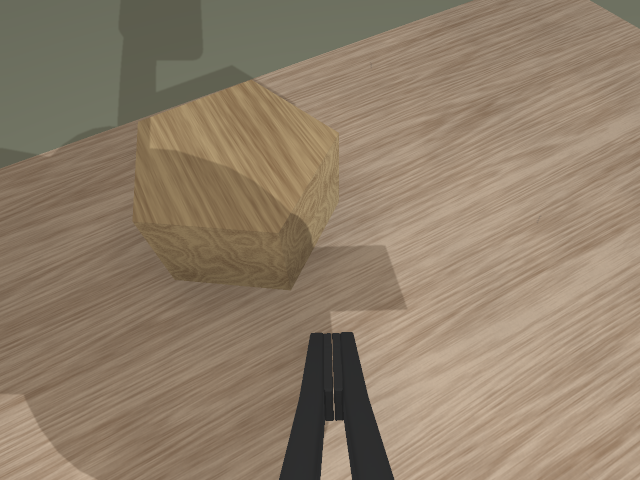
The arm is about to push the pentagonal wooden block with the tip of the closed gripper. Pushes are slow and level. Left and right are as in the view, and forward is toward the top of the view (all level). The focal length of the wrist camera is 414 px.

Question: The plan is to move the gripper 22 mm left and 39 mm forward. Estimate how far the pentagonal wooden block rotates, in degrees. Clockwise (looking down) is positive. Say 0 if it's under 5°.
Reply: 0
